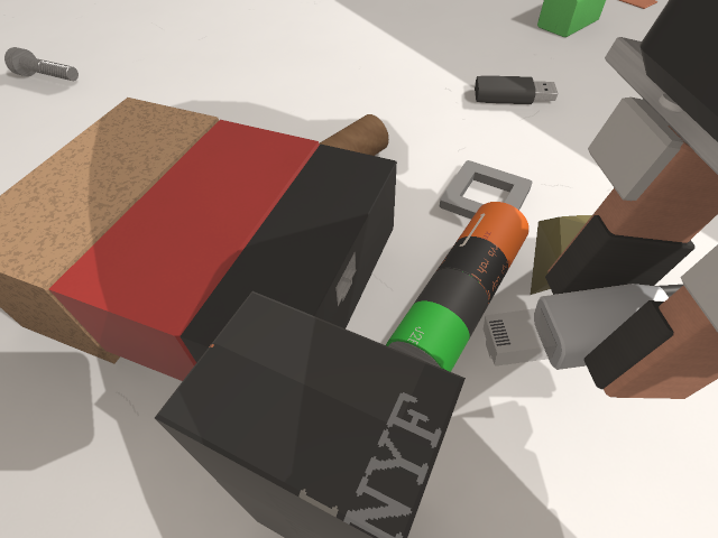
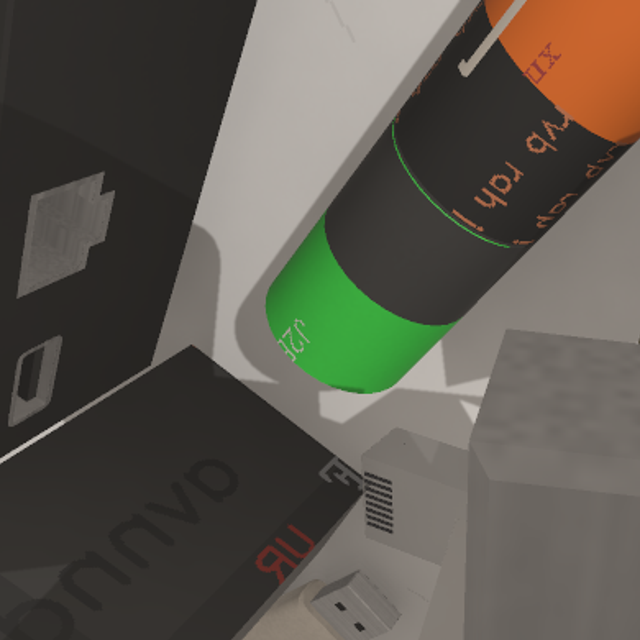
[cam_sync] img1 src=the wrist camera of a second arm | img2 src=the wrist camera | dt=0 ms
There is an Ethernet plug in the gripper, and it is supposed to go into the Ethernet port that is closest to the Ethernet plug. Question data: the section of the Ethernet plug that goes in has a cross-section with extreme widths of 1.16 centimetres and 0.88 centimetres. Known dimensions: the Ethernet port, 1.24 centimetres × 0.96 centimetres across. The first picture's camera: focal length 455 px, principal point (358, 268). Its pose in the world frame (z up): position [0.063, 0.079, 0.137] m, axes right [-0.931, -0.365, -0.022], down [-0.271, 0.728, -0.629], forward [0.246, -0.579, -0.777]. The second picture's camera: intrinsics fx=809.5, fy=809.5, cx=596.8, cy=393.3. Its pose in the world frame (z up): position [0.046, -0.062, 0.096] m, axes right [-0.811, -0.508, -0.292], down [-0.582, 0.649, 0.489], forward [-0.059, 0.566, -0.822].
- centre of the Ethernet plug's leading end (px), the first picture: (489, 340)
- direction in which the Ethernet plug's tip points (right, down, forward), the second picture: [-0.92, -0.27, 0.27]
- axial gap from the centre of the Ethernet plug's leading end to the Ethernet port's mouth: 42.7 mm
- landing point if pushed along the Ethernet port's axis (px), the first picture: (340, 294)
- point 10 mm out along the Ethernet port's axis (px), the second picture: (138, 289)
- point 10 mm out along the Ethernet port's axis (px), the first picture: (378, 288)
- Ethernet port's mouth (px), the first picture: (346, 278)
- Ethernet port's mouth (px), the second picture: (60, 235)
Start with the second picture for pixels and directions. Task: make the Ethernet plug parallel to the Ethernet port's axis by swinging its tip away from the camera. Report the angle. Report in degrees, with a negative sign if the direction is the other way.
-23.7
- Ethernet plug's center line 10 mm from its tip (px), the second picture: (455, 508)
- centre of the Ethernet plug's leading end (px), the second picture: (379, 481)
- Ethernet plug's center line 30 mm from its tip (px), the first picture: (604, 325)
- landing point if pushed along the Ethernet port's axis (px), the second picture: (65, 263)
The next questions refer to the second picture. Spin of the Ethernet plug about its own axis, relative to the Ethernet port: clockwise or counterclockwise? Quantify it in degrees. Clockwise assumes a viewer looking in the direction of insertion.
clockwise, 0.7°
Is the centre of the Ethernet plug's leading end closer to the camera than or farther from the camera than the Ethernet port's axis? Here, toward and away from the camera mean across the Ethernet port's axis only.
farther
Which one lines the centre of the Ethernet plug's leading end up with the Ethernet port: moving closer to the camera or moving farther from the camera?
closer
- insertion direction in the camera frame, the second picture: [-0.81, -0.58, -0.06]
